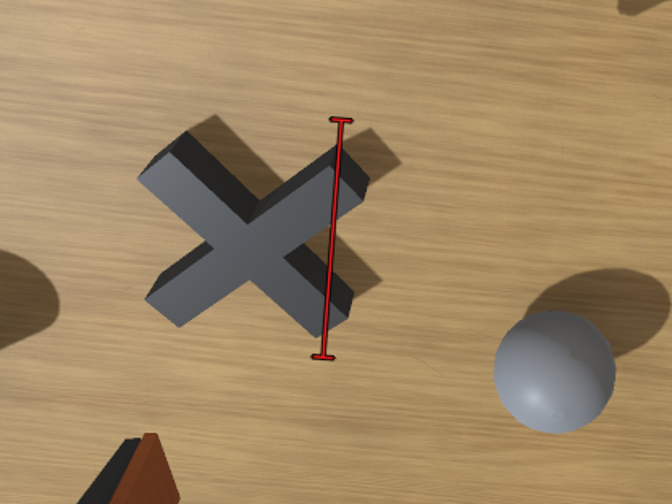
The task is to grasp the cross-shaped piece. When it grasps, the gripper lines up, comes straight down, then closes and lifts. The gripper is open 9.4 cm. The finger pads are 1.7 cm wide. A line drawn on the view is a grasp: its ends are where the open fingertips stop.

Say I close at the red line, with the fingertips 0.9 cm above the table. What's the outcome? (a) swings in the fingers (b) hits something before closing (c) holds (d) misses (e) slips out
c
